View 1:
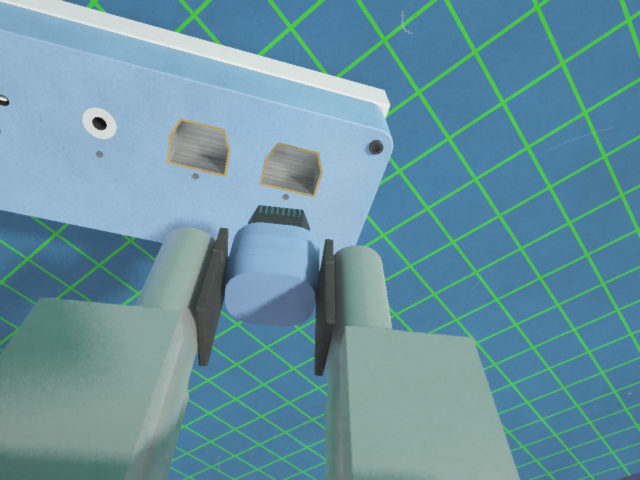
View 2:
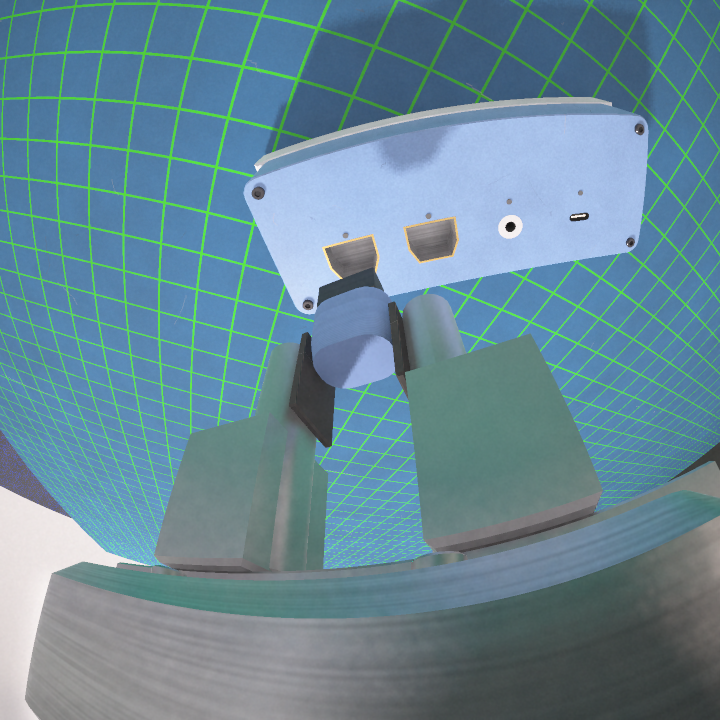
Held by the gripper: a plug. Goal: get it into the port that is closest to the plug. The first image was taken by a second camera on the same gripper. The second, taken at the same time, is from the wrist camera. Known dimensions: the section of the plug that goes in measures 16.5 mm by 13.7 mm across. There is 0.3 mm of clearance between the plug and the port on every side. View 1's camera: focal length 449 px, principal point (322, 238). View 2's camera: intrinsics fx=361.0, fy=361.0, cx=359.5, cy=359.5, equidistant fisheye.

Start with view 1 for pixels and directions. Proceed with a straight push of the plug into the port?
Not yet. Turn the plug 8 deg clockwise, as seen from its rear end. Shift the plug 2 mm right and 3 mm towards the camera. Then slide it straight in.
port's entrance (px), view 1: (292, 169)
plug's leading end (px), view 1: (279, 228)
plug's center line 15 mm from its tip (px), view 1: (274, 263)
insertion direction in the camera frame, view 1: [-0.01, -0.58, 0.82]
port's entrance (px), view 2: (353, 259)
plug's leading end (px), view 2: (355, 295)
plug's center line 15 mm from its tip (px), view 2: (355, 328)
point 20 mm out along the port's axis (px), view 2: (353, 289)
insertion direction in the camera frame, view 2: [-0.01, -0.70, 0.71]
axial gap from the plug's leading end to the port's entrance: 29 mm
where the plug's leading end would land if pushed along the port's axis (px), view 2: (355, 249)
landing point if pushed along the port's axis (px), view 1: (285, 178)
